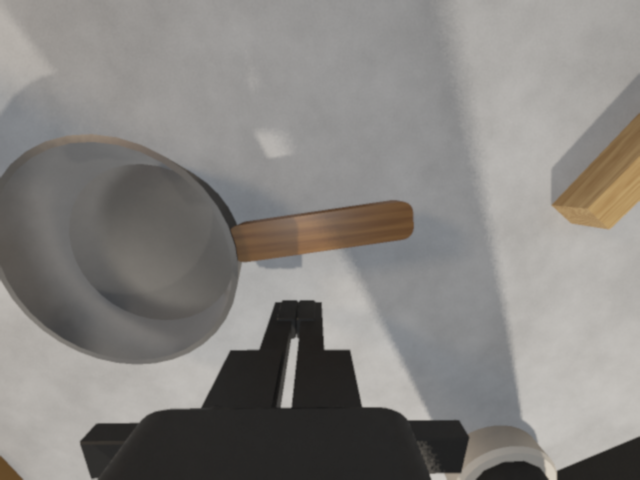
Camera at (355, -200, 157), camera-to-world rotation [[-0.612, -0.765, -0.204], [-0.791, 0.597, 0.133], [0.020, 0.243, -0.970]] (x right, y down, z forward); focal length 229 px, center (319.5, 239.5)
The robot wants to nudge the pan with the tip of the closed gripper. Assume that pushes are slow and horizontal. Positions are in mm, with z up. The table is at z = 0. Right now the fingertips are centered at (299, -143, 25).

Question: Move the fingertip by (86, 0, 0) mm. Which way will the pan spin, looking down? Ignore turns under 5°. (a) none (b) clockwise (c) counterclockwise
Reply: c

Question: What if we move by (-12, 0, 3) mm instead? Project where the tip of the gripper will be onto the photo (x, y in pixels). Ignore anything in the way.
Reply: (310, 324)
